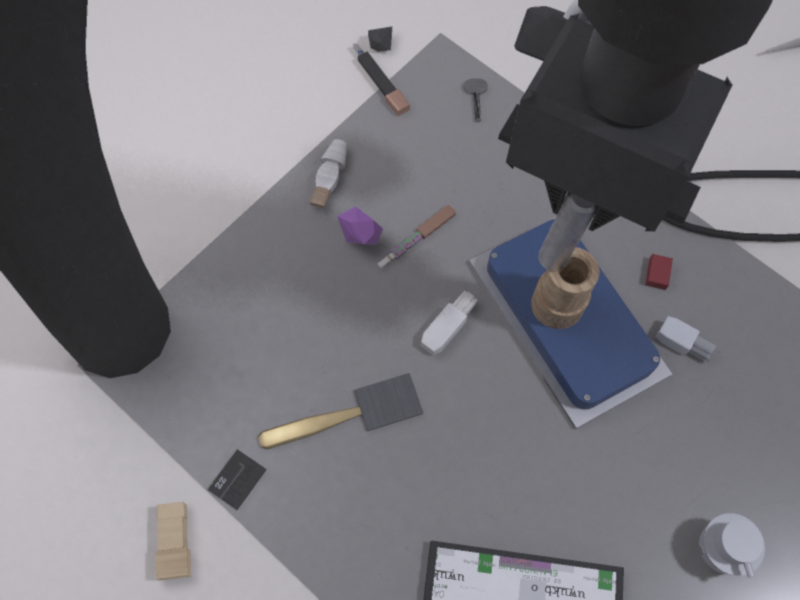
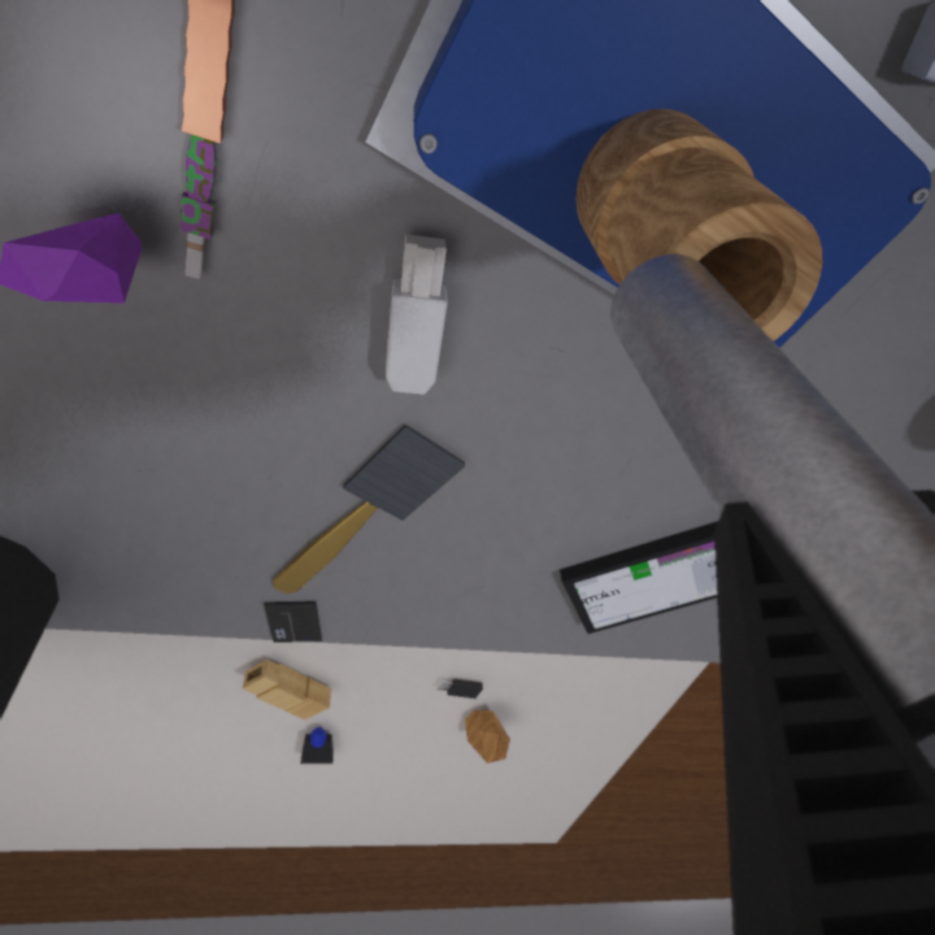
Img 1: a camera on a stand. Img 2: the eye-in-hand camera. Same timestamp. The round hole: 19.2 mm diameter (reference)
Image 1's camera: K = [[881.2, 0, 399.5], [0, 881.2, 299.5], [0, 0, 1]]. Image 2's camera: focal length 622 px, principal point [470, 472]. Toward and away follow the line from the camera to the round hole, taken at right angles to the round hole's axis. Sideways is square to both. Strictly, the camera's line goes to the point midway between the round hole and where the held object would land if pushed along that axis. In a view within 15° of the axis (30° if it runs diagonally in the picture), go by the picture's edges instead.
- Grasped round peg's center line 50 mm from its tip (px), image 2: [792, 484]
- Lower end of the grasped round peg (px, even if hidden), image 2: [656, 298]
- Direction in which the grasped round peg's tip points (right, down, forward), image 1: [-0.05, 0.36, 0.93]
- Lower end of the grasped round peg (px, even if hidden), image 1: [552, 258]
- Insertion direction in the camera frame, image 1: [-0.02, 0.39, 0.92]
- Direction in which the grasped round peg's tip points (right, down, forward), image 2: [-0.12, -0.67, 0.73]
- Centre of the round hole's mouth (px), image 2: [735, 292]
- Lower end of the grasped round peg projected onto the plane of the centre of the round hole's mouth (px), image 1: [552, 259]
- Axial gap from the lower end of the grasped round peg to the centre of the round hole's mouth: 1 mm
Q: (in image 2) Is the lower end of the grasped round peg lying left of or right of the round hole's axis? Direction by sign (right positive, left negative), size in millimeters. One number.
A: -11
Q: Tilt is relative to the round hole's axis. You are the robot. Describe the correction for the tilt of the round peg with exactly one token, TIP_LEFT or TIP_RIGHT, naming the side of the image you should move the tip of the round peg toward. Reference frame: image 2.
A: TIP_RIGHT
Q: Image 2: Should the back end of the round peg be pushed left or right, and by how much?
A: Left, 1.7°
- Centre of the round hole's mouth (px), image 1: [574, 269]
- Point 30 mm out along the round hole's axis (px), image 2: [813, 382]
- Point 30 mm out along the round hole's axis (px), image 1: [584, 248]
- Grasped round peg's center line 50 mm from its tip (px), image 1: [570, 223]
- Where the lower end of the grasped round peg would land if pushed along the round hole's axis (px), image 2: [655, 296]
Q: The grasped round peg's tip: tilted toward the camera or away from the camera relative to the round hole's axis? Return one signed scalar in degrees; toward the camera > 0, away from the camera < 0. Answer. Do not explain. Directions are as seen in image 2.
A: +1.9
